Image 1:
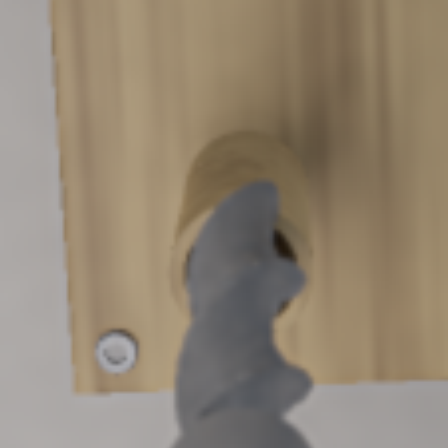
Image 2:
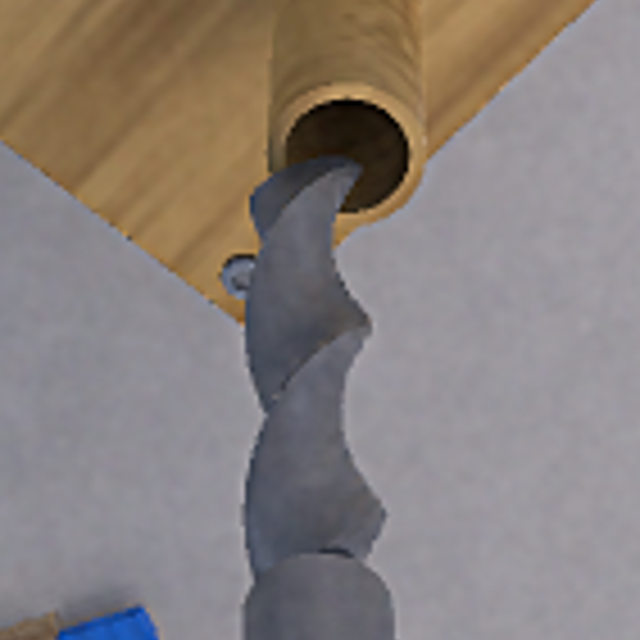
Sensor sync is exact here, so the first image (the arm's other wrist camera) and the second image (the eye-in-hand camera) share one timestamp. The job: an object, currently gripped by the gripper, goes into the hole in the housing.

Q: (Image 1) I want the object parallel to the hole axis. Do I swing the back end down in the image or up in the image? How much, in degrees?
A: up, 3°
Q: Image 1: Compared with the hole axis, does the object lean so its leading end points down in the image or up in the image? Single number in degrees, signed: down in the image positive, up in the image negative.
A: -3
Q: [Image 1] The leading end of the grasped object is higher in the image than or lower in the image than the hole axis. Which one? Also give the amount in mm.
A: higher, 4.7 mm
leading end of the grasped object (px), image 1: (248, 228)
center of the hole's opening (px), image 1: (241, 273)
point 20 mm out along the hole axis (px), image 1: (238, 330)
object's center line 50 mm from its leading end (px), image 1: (243, 412)
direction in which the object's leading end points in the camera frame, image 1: [-0.01, -0.25, 0.97]
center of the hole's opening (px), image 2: (346, 156)
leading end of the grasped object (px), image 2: (304, 187)
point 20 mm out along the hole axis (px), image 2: (345, 278)
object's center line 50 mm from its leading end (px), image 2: (314, 508)
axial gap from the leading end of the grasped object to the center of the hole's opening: 0.3 mm
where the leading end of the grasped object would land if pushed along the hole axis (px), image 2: (304, 185)
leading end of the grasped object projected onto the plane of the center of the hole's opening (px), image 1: (248, 227)
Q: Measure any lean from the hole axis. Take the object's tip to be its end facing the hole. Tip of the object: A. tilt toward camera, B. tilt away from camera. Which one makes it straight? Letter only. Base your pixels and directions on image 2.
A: A
